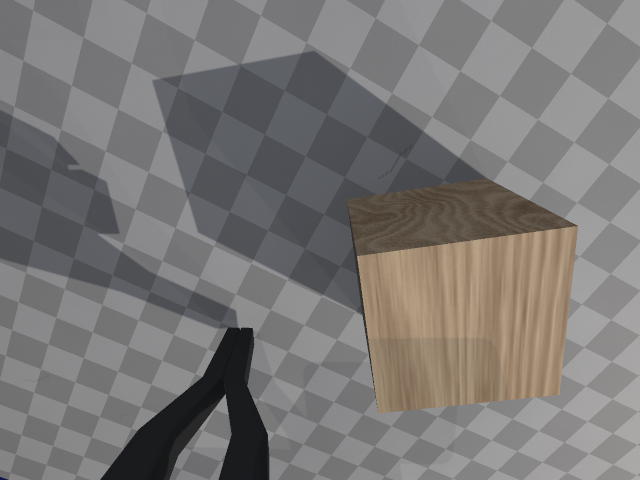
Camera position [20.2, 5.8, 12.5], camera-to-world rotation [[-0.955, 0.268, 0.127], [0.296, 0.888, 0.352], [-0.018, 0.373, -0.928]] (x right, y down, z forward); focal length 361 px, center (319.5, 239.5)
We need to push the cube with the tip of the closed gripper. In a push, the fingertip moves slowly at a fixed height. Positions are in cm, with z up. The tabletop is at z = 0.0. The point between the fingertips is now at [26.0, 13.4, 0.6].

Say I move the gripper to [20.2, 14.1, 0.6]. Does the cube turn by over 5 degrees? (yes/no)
yes

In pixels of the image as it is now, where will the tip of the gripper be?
[388, 315]
